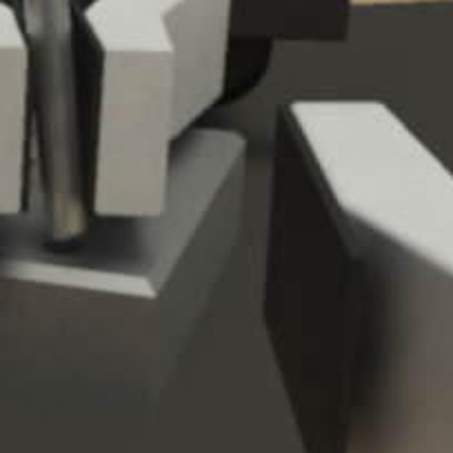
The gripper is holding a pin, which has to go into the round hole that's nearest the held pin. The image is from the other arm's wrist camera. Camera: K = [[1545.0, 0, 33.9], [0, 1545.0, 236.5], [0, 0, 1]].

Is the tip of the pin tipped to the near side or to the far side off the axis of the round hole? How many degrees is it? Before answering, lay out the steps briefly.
If it were straight, the pin would be seen about 69° from end-on
It's seen about 76° from end-on
Its upper end leans 76 - 69 = 7° to the far side, so its tip points to the near side
Final answer: Near side, 7°
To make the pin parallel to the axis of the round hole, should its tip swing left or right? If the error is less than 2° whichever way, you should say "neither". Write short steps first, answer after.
Tip at (65, 236)
20 mm back along its center line: (51, 69)
If it were straight, that would be at (71, 72)
The difference has a component of 20.0 px left
At about 8.71 px/mm, that's 20.0 / 8.71 = 2.3 mm
Its upper end leans asin(2.3 / 20) = 7° that way, so its tip points right
Final answer: Left
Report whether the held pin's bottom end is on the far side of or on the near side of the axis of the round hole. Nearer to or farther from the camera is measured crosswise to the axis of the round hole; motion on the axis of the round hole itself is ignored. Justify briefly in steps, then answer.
Tip at (65, 236), round hole at (62, 247)
Gap along the axis ≈ 3.0 mm
Pushed straight in, it lands at (65, 259)
Its miss has a component of 12.6 px to the near side
Scale that way ≈ 3.07 px/mm
Offset = 12.6 / 3.07 = 4.1 mm
Final answer: Near side
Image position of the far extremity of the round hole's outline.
(63, 239)
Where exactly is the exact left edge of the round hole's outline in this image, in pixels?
(41, 246)
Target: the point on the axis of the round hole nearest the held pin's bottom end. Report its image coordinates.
(63, 223)
